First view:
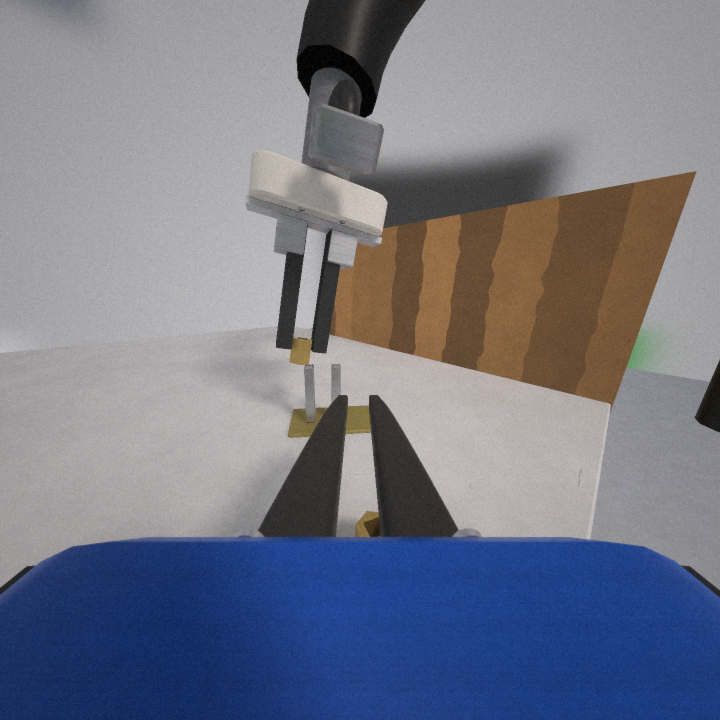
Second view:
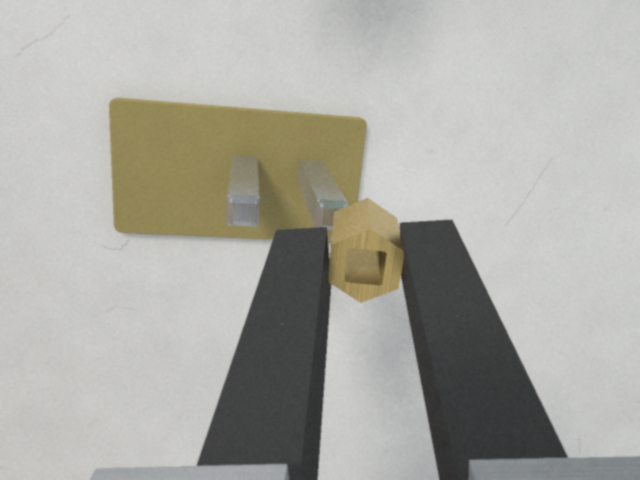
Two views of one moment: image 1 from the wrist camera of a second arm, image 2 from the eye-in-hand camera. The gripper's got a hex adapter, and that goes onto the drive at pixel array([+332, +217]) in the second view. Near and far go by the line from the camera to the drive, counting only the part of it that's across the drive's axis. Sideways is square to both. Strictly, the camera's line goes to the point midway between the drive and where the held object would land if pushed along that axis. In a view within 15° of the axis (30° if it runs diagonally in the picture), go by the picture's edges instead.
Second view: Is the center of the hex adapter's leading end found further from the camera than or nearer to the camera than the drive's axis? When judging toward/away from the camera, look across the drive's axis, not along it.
further
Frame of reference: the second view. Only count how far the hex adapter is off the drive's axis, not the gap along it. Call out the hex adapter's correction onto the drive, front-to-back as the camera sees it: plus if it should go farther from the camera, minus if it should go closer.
-8 mm
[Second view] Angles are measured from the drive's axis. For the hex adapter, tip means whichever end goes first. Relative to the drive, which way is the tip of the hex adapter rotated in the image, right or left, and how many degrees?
Right, 10.6 degrees
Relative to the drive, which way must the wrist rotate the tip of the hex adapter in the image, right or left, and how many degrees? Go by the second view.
Left, 10.6 degrees
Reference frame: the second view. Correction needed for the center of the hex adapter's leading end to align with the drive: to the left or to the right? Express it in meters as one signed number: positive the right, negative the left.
-0.006
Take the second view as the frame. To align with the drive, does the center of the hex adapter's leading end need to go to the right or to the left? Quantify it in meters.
0.006 m left
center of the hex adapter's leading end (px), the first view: (299, 362)
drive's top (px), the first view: (309, 365)
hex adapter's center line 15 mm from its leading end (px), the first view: (301, 347)
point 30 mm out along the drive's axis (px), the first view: (307, 335)
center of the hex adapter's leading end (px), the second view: (363, 231)
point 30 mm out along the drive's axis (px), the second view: (349, 254)
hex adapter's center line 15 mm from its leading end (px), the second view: (364, 252)
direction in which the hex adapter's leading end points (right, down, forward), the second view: [0.05, -0.40, 0.91]
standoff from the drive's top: 0.002 m
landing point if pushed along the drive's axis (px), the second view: (362, 228)
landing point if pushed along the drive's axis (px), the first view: (299, 364)
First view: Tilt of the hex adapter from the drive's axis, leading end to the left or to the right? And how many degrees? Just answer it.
10.1 deg left
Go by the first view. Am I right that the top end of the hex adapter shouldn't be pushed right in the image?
Yes
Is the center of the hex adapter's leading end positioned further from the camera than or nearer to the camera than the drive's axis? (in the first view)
further
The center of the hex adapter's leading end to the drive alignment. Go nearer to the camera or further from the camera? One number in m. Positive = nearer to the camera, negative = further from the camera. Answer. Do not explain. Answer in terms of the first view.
0.004
